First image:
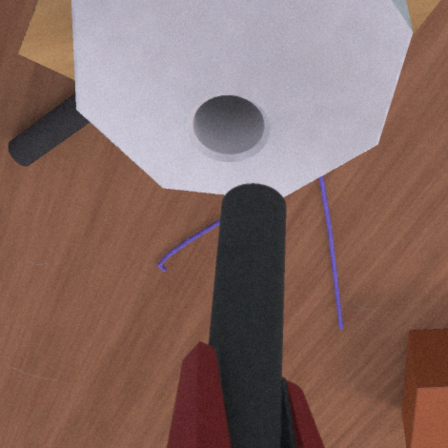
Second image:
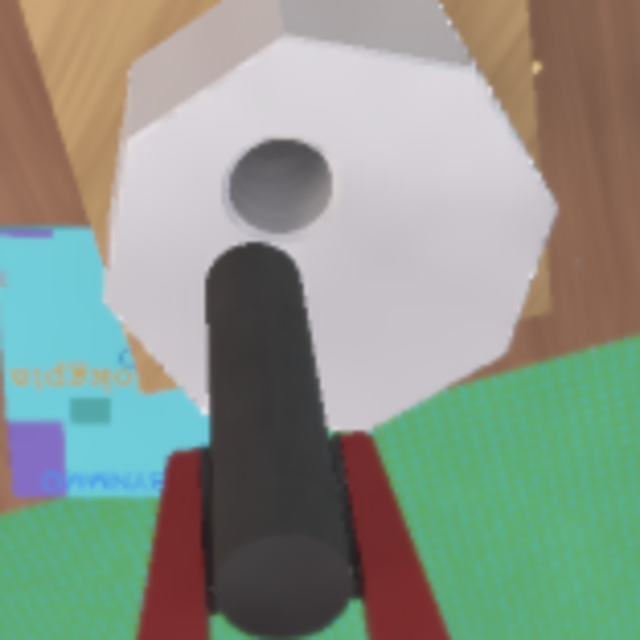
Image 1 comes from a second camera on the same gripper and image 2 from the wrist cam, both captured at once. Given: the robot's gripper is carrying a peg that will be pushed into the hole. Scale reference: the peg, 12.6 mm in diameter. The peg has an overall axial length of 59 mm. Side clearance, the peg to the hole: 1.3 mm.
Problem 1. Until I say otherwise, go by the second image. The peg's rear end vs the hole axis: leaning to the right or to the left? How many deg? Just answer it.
0°
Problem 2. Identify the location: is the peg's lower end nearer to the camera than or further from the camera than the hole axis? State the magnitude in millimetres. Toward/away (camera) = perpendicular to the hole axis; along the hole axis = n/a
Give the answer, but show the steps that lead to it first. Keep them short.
The second image: tip at (253, 286), hole at (281, 191)
The first image: tip at (253, 207), hole at (228, 129)
Let g be the gap along the axis, d the offset away from the second image's camera, and s the offset to the right in the second image
s ≈ -5.6 mm
In the second image it looks 11.5 mm out along the axis: 0.45 g + 0.89 d + 0.03 s = 11.5
In the first image it looks 14.4 mm out along the axis: 0.6 g - 0.69 d - 0.4 s = 14.4
Solving: g = 22.3 mm, d = 1.8 mm
Final answer: further, 1.8 mm
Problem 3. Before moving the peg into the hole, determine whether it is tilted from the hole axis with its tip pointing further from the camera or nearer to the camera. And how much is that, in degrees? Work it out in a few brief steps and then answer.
If it were straight, the peg would be seen about 31° from end-on
It's seen about 28° from end-on
Its rear end leans 31 - 28 = 3° nearer to the camera, so its tip points further from the camera
Final answer: further, 3°
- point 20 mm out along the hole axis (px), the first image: (225, 192)
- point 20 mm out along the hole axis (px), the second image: (293, 260)
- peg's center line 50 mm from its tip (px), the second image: (277, 525)
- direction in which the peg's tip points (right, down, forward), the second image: [-0.06, -0.52, 0.85]
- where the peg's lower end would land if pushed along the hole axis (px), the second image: (244, 207)
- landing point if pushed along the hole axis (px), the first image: (255, 136)
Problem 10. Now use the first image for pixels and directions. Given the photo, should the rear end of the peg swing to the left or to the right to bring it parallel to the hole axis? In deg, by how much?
right, 2°
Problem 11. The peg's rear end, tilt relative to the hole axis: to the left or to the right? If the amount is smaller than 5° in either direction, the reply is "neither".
neither
